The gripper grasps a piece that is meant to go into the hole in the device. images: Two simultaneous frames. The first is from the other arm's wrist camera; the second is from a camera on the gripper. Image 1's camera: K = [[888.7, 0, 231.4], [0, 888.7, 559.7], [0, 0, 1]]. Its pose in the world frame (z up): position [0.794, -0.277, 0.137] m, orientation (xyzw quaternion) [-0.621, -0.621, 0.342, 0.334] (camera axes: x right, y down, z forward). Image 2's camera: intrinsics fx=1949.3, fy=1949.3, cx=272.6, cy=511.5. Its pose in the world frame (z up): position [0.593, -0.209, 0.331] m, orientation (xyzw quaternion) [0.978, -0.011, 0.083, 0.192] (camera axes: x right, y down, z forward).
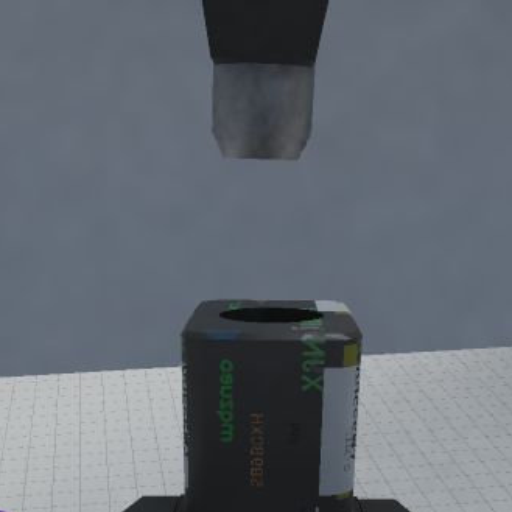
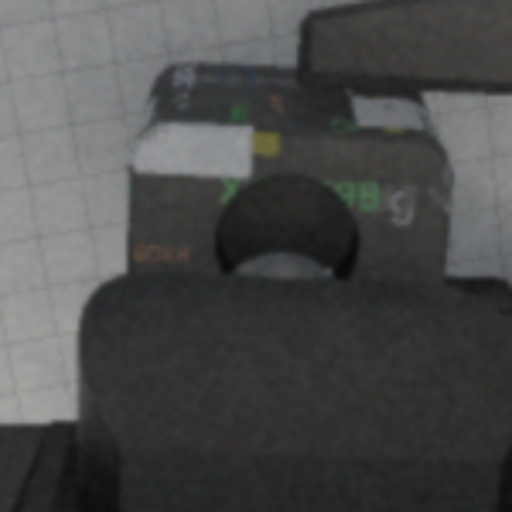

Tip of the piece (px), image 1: (260, 158)
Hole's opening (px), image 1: (271, 314)
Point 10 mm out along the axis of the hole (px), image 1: (272, 255)
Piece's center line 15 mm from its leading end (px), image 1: (264, 56)
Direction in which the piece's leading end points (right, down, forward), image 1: [-0.03, 0.91, 0.42]
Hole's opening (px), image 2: (287, 244)
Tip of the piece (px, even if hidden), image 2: (280, 314)
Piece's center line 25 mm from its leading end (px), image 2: (286, 372)
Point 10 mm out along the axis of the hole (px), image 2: (288, 263)
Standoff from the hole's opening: 25.4 mm
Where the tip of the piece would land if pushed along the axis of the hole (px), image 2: (278, 261)
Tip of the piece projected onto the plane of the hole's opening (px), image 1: (258, 313)

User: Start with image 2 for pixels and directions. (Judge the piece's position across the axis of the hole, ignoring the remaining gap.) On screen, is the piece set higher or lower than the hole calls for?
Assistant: lower

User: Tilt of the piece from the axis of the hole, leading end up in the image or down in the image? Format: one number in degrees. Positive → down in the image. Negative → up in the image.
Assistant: 2

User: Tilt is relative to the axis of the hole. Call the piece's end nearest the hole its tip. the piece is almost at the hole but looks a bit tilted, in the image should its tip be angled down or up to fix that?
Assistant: its tip should be angled up.

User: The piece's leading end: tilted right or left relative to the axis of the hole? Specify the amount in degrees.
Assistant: 1 degree left

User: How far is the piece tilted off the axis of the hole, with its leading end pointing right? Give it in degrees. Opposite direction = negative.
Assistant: -1
